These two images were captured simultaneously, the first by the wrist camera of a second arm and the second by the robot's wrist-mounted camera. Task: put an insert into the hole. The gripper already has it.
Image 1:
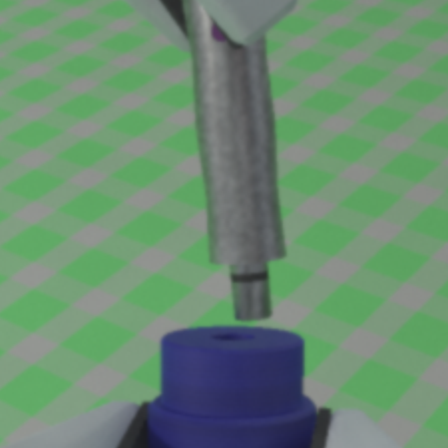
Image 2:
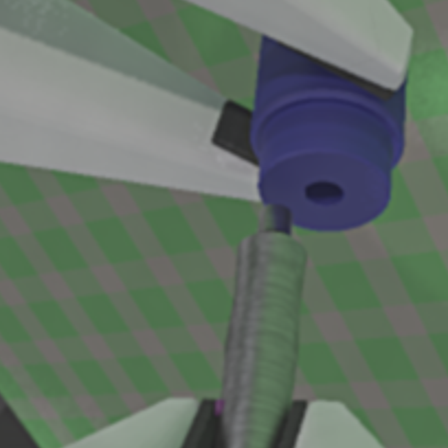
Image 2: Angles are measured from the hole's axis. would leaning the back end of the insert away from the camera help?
yes
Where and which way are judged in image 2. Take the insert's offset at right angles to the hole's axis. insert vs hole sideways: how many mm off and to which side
5.6 mm, left
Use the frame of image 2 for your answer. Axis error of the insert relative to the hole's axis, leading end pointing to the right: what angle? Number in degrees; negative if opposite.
1
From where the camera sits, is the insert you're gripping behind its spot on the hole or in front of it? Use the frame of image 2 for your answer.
Behind
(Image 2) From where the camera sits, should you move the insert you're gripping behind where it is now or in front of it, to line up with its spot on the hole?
In front
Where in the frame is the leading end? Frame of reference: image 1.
[253, 317]
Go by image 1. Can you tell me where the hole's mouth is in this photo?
[232, 336]
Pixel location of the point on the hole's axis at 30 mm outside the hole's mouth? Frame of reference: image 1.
[233, 65]
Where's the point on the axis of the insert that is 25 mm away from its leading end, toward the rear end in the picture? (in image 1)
[231, 81]
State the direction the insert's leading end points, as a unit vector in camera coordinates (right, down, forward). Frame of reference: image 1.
[0.07, 0.96, 0.27]
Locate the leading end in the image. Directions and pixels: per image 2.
[276, 214]
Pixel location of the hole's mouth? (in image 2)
[324, 194]
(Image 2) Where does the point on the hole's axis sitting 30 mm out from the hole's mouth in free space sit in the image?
[309, 409]
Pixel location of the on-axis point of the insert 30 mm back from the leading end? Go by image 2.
[254, 420]
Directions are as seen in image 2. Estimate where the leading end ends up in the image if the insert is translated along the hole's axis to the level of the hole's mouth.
[278, 194]
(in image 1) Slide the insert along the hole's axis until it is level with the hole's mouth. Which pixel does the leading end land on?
[253, 344]
